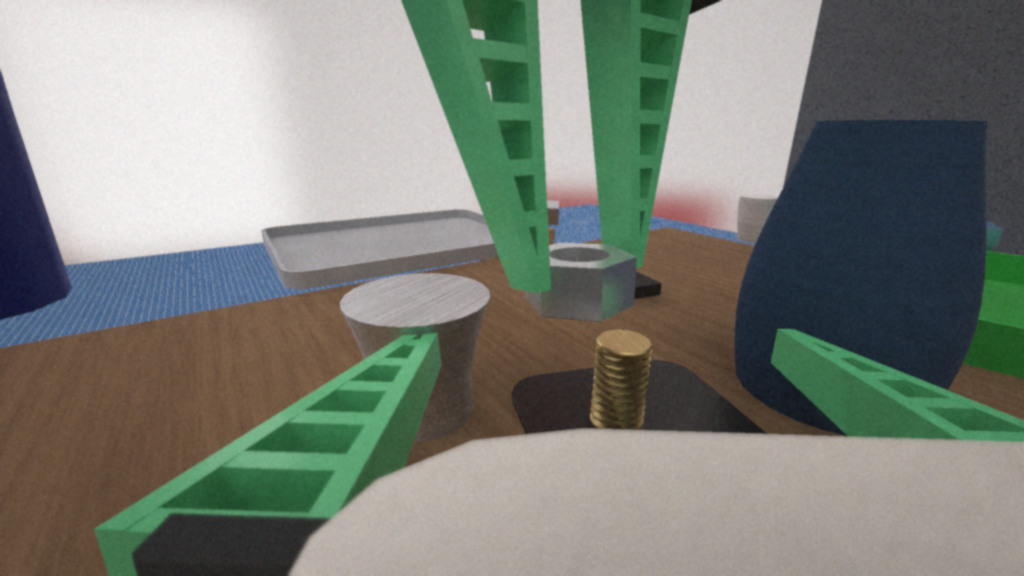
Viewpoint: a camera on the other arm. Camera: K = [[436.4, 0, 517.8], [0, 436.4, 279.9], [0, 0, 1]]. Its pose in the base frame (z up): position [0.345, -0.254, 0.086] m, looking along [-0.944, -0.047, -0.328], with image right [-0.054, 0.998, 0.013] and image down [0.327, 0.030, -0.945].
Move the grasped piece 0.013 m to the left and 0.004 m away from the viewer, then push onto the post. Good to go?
No. That move goes the wrong way. Swing the grasped piece's top 2° to the right, pivoting on its lower end. Shift the grasped piece 0.013 m to the right and 0.004 m away from the viewer. Then guide it straight on.
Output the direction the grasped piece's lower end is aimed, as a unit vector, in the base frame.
[0.03, 0.03, -1.00]
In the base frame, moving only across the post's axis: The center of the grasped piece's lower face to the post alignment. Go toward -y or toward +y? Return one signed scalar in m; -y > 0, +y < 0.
-0.014
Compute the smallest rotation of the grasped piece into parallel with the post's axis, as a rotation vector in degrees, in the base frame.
[-2, 2, 0]
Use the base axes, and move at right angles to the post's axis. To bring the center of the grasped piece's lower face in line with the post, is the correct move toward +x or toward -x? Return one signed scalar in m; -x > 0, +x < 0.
0.002
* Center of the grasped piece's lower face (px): (577, 302)
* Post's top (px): (624, 340)
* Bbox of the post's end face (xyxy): [598, 329, 650, 352]
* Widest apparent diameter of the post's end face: 52 px
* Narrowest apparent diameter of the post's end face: 22 px
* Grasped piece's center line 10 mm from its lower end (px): (578, 267)
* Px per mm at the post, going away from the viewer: 1.6
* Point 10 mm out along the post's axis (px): (627, 308)
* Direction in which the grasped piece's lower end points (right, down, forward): [0.02, 0.95, 0.30]
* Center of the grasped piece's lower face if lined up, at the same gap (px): (628, 301)
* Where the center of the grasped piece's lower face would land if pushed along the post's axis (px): (575, 341)
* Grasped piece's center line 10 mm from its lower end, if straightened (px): (580, 267)
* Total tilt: 3°
